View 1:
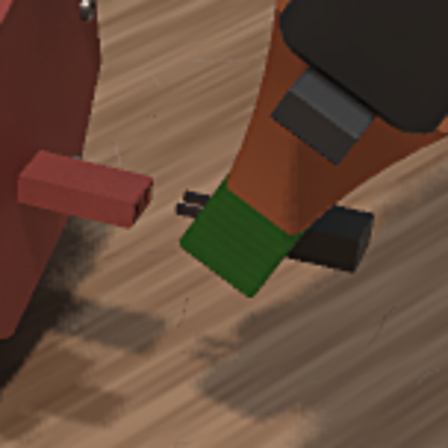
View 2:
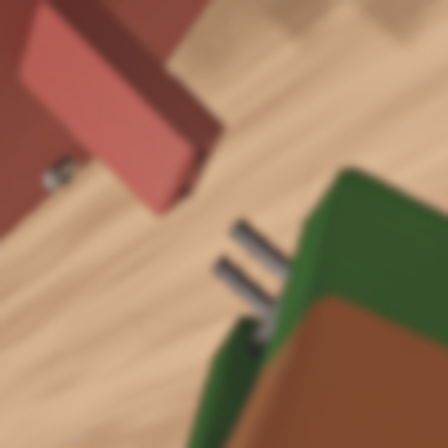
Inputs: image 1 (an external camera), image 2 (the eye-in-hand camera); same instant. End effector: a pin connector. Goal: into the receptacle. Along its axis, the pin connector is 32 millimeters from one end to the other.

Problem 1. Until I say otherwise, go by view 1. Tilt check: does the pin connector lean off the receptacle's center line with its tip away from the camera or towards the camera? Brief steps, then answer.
If it were straight, the pin connector would be seen about 76° from end-on
It's seen about 79° from end-on
Its rear end leans 79 - 76 = 3° away from the camera, so its tip points towards the camera
So: towards
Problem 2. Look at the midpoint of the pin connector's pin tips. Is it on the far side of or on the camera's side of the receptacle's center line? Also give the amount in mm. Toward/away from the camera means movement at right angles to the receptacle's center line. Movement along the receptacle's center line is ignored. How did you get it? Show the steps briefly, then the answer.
View 1: tip at (180, 202), receptacle at (142, 203)
View 2: tip at (225, 243), receptacle at (193, 174)
Let g be the gap along the axis, d the offset away from view 1's camera, and s the offset downward in view 1
s ≈ -1.7 mm
In view 1 it looks 6.1 mm out along the axis: 0.97 g + 0.25 d = 6.1
In view 2 it looks 2.5 mm across the axis (down is positive): -0.95 d - 0.31 s = 2.5
Solving: g = 6.8 mm, d = -2.1 mm
So: camera's side, 2.1 mm
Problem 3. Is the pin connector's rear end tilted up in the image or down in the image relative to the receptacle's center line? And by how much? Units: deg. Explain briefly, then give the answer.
Tip at (180, 202)
30 mm back along its center line: (354, 241)
If it were straight, that would be at (352, 243)
The difference has a component of 2.5 px up in the image
At about 6.04 px/mm, that's 2.5 / 6.04 = 0.4 mm
Its rear end leans asin(0.4 / 30) = 1° that way, so its tip points down in the image
So: up, 1°
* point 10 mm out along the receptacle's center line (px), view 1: (198, 216)
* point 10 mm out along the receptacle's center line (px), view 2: (271, 248)
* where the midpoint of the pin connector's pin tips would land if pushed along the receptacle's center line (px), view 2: (172, 192)
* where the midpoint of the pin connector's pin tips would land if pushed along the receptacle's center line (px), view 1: (142, 192)
